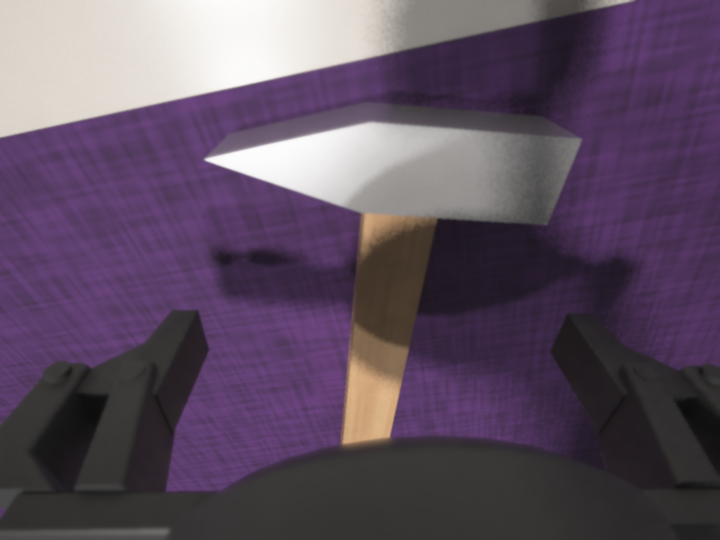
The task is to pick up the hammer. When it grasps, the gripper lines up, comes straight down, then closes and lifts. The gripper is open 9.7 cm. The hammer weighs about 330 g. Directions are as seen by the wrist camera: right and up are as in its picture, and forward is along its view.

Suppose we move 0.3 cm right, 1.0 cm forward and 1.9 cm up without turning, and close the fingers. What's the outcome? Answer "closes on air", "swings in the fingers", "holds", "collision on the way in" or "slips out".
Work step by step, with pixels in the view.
Open fingertips: (229, 261) and (552, 265)
Their height above the table: 2.0 cm
Way in: clear.
Between the pads: nothing. They close 0.3 cm short of it.
Answer: closes on air

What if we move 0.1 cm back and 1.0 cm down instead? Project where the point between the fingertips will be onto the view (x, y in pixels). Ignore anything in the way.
(384, 371)

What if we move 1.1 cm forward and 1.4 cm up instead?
(381, 279)

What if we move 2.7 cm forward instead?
(378, 319)

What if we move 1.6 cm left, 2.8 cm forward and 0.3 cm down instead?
(331, 326)

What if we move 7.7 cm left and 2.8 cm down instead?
(101, 436)

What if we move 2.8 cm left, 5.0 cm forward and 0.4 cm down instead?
(306, 322)
